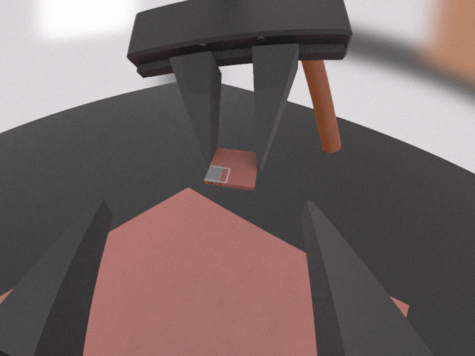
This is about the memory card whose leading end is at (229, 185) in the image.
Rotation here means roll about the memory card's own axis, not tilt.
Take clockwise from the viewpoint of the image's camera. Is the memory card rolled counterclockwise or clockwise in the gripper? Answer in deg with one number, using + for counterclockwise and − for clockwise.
-12
